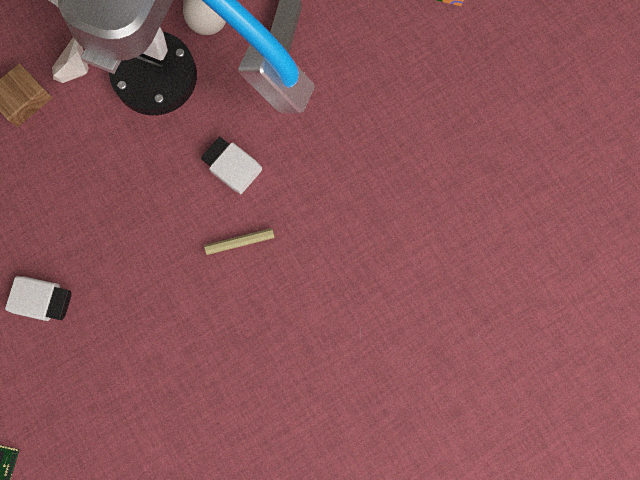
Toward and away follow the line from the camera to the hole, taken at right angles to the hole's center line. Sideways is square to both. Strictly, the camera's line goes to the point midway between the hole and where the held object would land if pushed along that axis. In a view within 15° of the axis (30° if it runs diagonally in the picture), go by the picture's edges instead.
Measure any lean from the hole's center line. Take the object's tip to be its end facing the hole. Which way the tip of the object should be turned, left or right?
It should be turned to the right.
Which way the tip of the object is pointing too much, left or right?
It points too much to the left.
